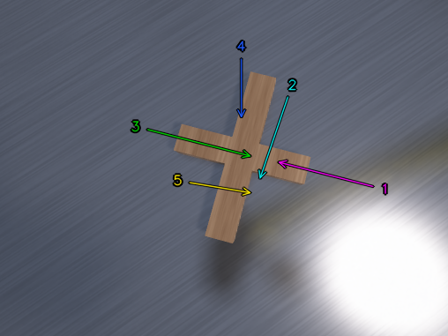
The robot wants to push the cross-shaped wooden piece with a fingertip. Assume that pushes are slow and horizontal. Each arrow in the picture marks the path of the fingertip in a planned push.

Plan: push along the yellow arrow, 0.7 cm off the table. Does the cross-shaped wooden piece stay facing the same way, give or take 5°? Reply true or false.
false
